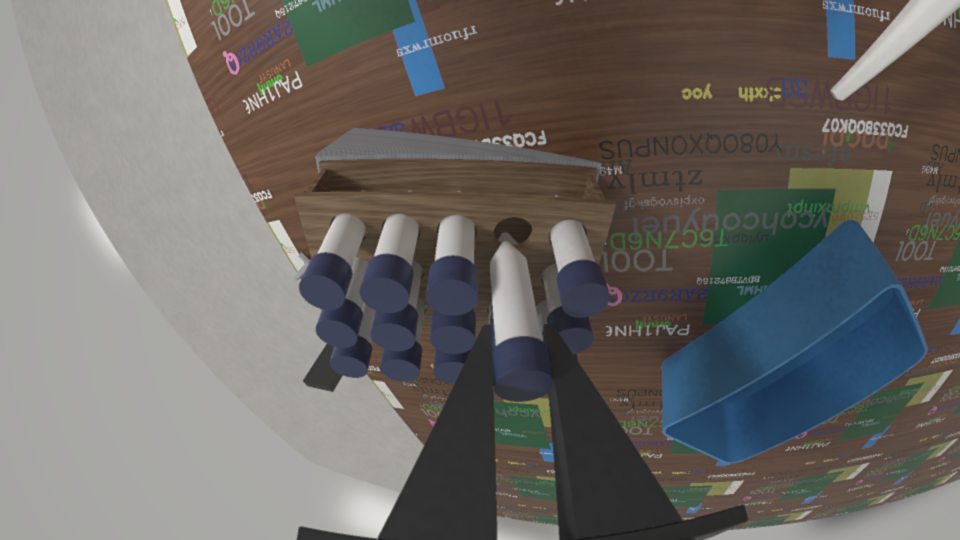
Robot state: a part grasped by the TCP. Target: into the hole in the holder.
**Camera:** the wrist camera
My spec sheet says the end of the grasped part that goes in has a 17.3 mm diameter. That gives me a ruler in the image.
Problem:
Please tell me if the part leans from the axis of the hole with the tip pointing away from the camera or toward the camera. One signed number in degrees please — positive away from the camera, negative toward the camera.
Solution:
1
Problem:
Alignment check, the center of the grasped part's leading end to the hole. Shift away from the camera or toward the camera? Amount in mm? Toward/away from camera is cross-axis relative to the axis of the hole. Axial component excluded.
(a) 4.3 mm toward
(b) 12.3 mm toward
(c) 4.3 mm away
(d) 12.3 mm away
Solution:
a
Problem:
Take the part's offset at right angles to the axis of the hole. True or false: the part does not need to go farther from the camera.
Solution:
True
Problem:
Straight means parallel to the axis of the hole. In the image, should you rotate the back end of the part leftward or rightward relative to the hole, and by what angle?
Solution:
Leftward, 2°
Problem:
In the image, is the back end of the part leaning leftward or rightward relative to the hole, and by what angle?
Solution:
Rightward, 2°
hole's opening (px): [513, 233]
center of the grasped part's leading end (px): [505, 244]
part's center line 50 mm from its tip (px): [515, 321]
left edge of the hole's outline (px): [493, 235]
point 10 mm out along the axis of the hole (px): [514, 246]
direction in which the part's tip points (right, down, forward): [-0.03, -0.65, 0.76]
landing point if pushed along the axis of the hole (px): [505, 241]
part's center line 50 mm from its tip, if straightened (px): [511, 323]
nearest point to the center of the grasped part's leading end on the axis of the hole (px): [513, 237]
